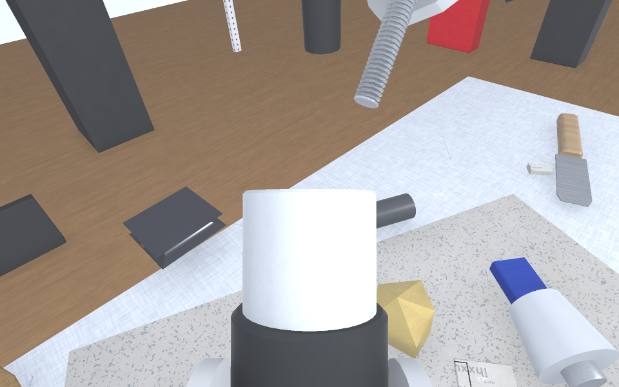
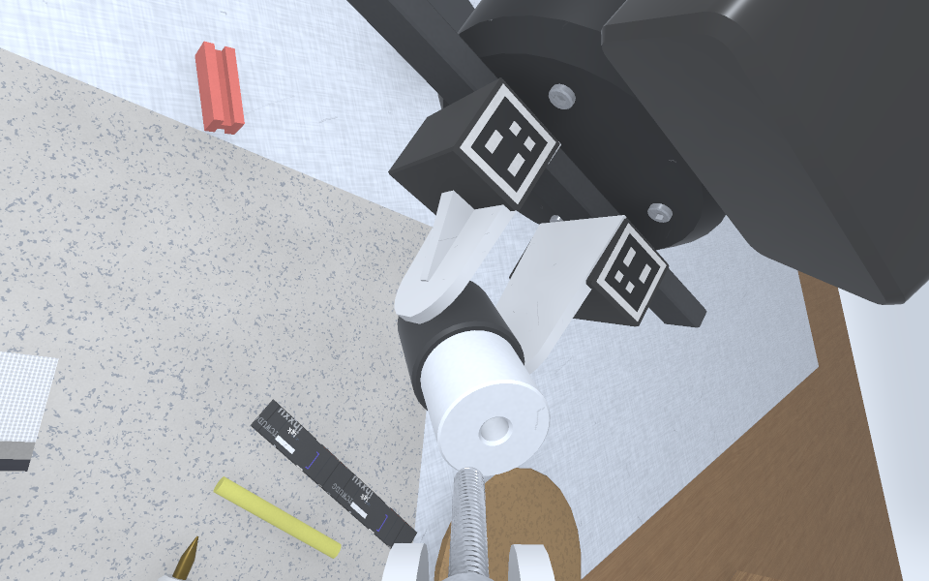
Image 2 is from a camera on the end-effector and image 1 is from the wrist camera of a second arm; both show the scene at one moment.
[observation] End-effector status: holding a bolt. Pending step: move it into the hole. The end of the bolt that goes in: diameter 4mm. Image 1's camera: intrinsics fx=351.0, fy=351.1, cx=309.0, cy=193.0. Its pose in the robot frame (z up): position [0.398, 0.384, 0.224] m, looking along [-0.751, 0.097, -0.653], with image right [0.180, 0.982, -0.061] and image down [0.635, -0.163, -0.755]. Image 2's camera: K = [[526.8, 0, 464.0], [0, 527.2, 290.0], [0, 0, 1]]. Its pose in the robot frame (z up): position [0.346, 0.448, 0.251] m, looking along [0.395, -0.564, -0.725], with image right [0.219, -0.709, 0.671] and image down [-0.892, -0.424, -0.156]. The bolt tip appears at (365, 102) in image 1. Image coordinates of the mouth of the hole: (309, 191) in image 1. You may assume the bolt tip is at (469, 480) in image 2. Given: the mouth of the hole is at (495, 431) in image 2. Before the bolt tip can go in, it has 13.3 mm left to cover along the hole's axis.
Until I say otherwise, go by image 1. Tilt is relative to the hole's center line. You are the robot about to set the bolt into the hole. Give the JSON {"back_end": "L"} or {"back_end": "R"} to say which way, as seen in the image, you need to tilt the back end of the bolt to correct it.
{"back_end": "L"}

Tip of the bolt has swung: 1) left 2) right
1

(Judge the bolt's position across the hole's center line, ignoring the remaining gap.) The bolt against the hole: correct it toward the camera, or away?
toward the camera

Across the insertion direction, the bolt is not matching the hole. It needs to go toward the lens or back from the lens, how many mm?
Toward the lens, 3.0 mm.
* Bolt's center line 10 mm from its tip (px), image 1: (388, 40)
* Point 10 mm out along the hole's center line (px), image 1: (309, 121)
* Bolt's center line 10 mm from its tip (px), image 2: (468, 528)
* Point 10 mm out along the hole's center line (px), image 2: (516, 476)
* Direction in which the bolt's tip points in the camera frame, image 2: [0.01, -0.17, 0.99]
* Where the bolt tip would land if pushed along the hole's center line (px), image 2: (447, 416)
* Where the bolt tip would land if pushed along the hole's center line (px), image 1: (366, 191)

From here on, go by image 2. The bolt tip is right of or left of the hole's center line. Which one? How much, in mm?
6.0 mm left
